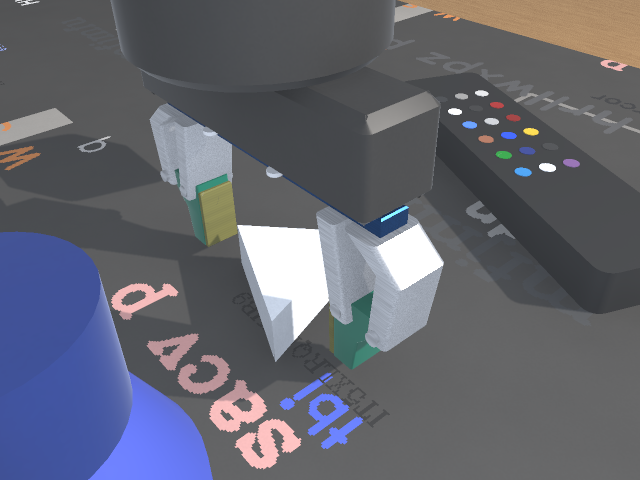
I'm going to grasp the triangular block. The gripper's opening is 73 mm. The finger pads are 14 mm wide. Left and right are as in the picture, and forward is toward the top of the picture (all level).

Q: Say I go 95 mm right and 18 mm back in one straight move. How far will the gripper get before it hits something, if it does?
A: About 10 mm
